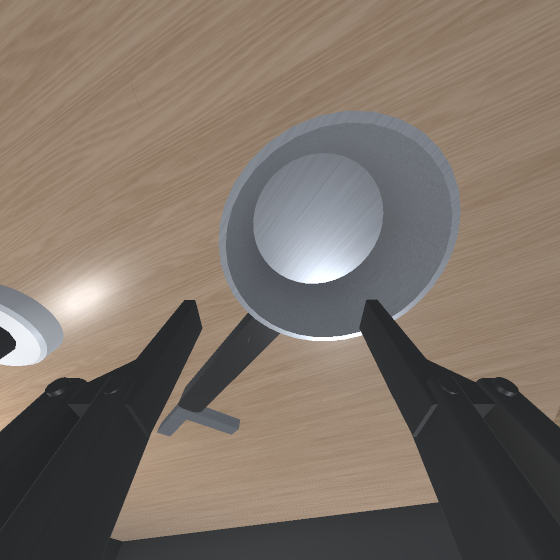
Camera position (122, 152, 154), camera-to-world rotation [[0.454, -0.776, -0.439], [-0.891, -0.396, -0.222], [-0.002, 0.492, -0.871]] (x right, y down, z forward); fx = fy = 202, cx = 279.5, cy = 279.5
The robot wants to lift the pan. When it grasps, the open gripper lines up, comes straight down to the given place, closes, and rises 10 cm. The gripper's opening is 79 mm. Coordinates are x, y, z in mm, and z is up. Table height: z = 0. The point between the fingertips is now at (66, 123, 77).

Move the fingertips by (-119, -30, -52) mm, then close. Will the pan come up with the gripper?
No.
